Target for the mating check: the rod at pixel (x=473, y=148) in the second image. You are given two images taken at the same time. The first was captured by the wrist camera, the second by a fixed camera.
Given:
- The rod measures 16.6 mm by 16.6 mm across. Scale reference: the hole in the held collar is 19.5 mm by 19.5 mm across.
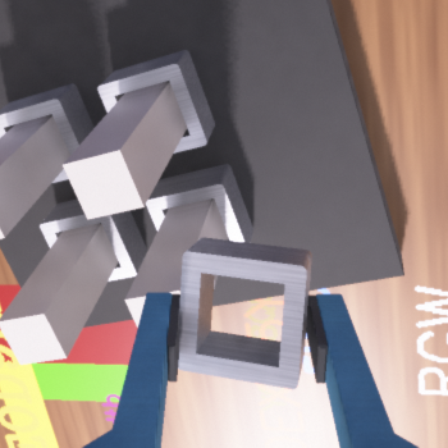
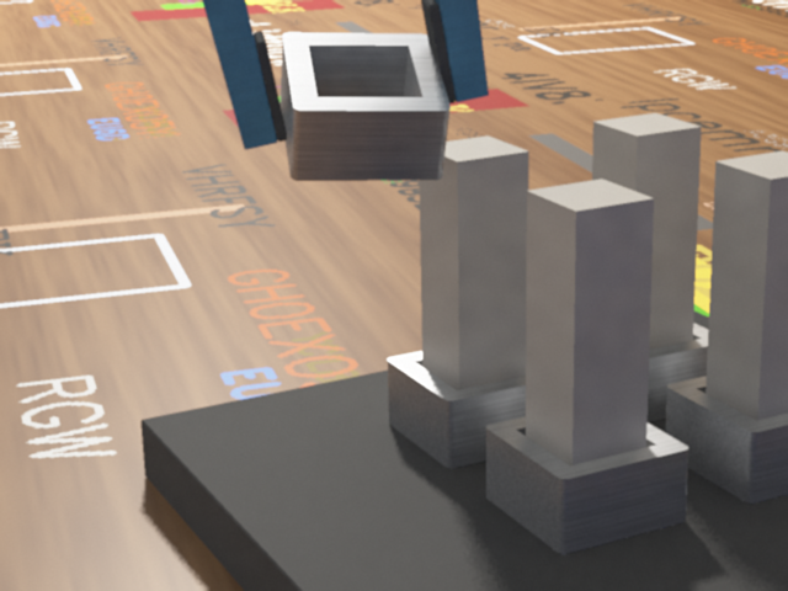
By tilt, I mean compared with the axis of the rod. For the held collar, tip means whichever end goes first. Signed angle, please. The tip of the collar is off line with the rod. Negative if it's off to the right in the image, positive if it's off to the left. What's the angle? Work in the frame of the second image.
6°
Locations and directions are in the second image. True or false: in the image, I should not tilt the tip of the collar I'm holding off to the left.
True
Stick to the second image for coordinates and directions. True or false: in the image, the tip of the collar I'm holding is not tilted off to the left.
False
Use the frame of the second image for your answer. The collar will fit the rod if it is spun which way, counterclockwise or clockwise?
counterclockwise
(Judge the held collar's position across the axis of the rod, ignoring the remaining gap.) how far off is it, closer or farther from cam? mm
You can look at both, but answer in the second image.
closer, 19 mm
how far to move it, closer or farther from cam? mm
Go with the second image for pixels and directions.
farther, 19 mm
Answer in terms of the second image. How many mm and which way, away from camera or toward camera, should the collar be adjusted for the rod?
19 mm away from the camera.
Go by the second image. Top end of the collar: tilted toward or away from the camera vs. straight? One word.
toward
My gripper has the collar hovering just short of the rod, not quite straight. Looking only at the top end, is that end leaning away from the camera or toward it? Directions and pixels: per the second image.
Toward the camera.
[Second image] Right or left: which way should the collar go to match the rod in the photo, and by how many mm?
Right, 23 mm
